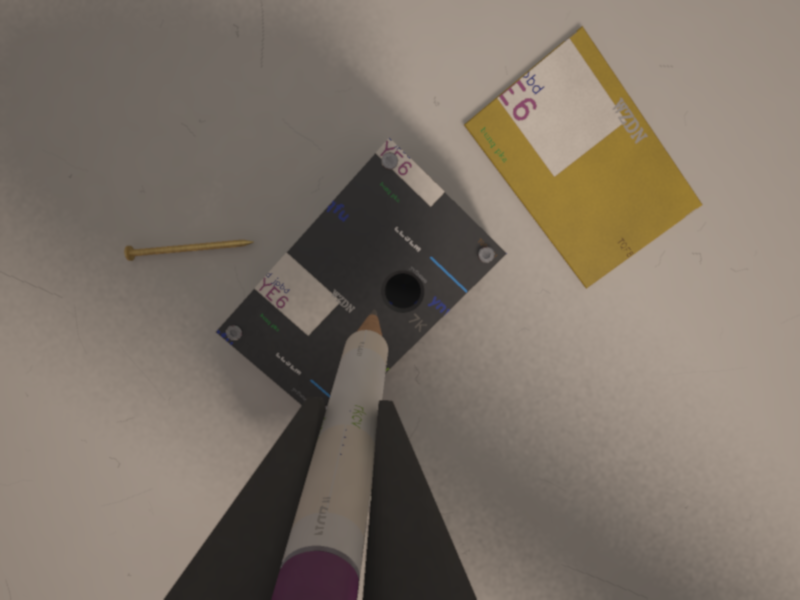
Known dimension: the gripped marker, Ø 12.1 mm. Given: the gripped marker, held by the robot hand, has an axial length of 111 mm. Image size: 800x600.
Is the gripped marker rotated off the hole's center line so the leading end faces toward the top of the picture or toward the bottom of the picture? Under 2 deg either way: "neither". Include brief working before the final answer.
Leading end at (374, 311)
50 mm back along its center line: (357, 394)
If it were straight, that would be at (356, 368)
The difference has a component of 26.5 px toward the bottom of the picture
At about 3.91 px/mm, that's 26.5 / 3.91 = 6.8 mm
Its rear end leans asin(6.8 / 50) = 8° that way, so its leading end points toward the top of the picture
So: up
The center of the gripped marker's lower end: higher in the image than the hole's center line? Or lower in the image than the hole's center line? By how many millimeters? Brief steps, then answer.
Leading end at (374, 311), hole at (402, 291)
Gap along the axis ≈ 22.3 mm
Pushed straight in, it lands at (379, 295)
Its miss has a component of 3.6 px toward the bottom of the picture
Scale that way ≈ 2.63 px/mm
Offset = 3.6 / 2.63 = 1.4 mm
So: 1.4 mm lower
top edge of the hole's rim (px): (402, 273)
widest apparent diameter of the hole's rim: 37 px
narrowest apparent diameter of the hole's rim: 35 px
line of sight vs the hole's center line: 14 deg
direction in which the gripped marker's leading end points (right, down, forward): [0.04, -0.38, 0.93]
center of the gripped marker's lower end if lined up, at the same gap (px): (400, 307)
